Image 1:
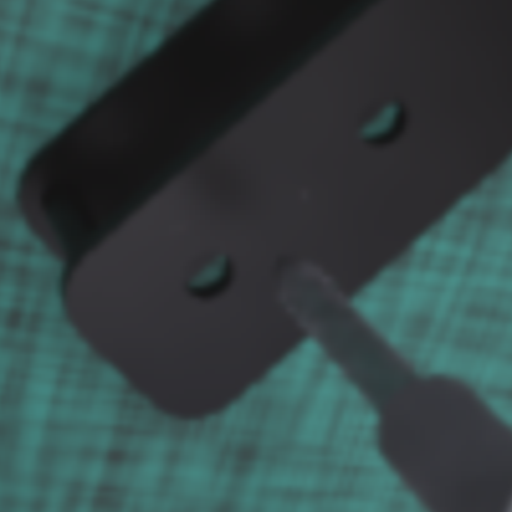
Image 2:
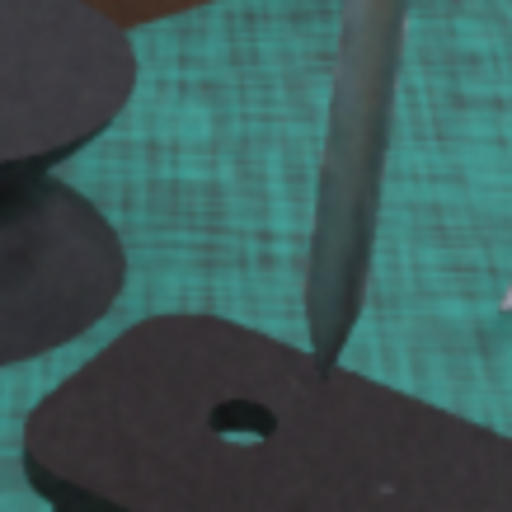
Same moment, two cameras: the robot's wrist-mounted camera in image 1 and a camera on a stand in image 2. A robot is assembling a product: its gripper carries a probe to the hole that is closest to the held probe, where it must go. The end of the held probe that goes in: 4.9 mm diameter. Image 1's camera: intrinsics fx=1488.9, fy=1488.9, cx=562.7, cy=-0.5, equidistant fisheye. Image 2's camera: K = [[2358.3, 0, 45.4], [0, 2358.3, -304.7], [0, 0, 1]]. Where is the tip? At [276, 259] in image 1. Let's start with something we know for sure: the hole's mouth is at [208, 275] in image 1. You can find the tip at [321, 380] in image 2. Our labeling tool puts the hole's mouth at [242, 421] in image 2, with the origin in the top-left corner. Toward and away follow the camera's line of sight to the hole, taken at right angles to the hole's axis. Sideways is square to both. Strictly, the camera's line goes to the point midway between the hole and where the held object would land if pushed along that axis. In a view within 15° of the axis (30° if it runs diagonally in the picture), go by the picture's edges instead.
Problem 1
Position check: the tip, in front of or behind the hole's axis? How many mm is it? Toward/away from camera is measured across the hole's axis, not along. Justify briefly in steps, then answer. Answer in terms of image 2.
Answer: Image 2: tip at [321, 380], hole at [242, 421]
Image 1: tip at [276, 259], hole at [208, 275]
Let g be the gap along the axis, d the offset away from image 2's camera, and s the offset to the right in image 2
s ≈ 6.1 mm
In image 2 it looks 3.5 mm out along the axis: 0.8 g + 0.59 d - 0.01 s = 3.5
In image 1 it looks 2.5 mm out along the axis: 0.51 g - 0.68 d - 0.52 s = 2.5
Solving: g = 6.8 mm, d = -3.2 mm
=> in front, 3.2 mm
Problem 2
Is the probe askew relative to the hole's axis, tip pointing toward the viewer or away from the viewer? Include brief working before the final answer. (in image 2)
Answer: Tip at [321, 380]
20 mm back along its center line: [355, 153]
If it were straight, that would be at [336, 159]
The difference has a component of 7.9 px away from the viewer
At about 6.72 px/mm, that's 7.9 / 6.72 = 1.2 mm
Its rear end leans asin(1.2 / 20) = 3° that way, so its tip points toward the viewer
=> toward
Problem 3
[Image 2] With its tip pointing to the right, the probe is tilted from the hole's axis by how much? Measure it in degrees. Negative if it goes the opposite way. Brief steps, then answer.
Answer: Tip at [321, 380]
20 mm back along its center line: [355, 153]
If it were straight, that would be at [336, 159]
The difference has a component of 18.4 px to the right
At about 13.22 px/mm, that's 18.4 / 13.22 = 1.4 mm
Its rear end leans asin(1.4 / 20) = 4° that way, so its tip points to the left
=> -4
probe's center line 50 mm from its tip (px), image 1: [482, 483]
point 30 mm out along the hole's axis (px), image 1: [306, 415]
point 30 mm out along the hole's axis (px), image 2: [260, 95]
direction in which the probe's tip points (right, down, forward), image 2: [-0.09, 0.95, 0.29]
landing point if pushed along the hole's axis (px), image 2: [317, 453]
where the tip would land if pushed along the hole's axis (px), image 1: [255, 232]
